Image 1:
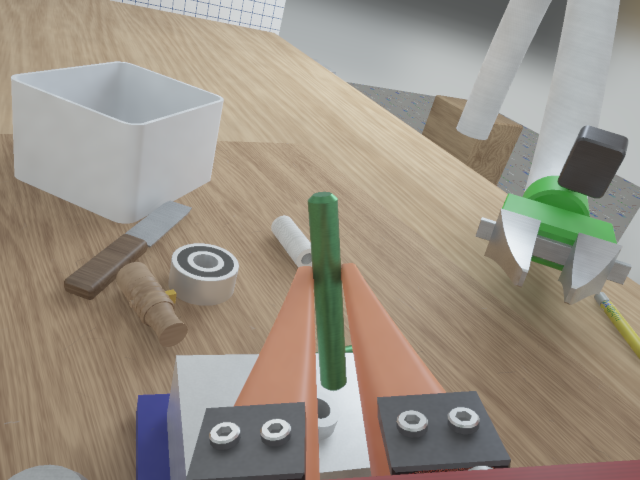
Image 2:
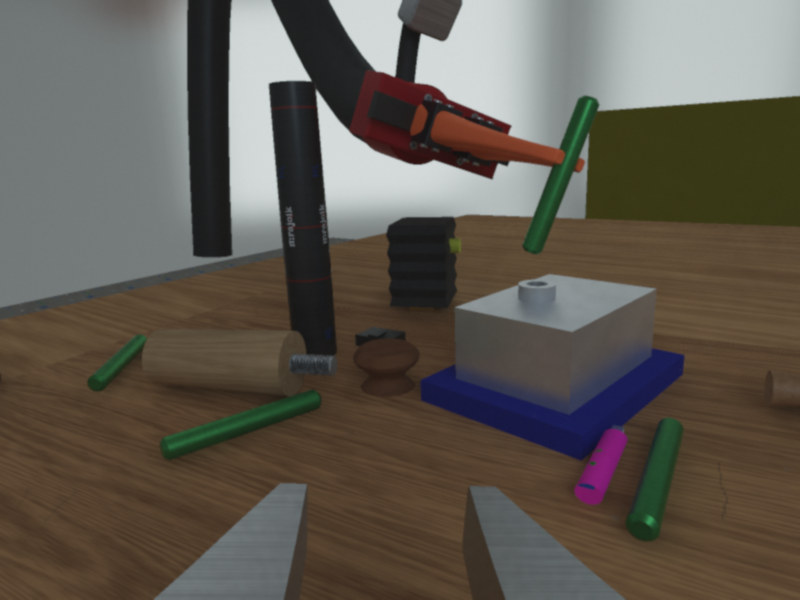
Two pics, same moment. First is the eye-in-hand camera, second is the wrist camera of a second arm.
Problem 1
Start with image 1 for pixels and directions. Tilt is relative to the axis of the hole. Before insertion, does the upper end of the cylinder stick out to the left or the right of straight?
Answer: left
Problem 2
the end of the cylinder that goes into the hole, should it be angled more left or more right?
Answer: left
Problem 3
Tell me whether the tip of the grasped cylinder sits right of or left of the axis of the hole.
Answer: right
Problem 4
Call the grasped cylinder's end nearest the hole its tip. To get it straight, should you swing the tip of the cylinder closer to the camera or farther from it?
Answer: farther
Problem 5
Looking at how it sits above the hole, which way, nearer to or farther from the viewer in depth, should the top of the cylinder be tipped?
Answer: Toward the viewer
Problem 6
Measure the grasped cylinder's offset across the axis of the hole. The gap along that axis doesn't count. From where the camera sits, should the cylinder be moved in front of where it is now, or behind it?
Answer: behind
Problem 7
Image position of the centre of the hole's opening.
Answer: [317, 408]
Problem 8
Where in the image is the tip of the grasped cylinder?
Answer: [333, 386]
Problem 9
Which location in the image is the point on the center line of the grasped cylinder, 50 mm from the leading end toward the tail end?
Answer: [325, 253]
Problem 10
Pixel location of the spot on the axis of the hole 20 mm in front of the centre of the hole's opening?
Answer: [332, 368]
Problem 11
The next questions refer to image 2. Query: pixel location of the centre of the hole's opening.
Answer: [537, 283]
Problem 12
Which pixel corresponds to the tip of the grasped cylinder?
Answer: [530, 252]
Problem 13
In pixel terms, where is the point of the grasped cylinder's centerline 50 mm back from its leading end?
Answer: [572, 143]
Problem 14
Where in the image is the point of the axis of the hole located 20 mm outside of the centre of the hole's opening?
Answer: [538, 240]
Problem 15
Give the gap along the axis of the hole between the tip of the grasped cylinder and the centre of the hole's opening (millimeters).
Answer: 14 mm
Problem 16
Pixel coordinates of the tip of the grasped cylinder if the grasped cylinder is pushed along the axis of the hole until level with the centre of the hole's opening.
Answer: [529, 283]
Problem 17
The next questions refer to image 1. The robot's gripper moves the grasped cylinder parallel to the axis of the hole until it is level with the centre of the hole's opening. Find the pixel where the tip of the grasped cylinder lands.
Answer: [323, 414]
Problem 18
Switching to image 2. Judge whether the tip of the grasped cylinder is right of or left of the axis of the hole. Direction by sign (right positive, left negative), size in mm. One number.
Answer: -3
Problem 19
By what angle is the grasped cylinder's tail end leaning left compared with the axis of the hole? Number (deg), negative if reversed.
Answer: -20
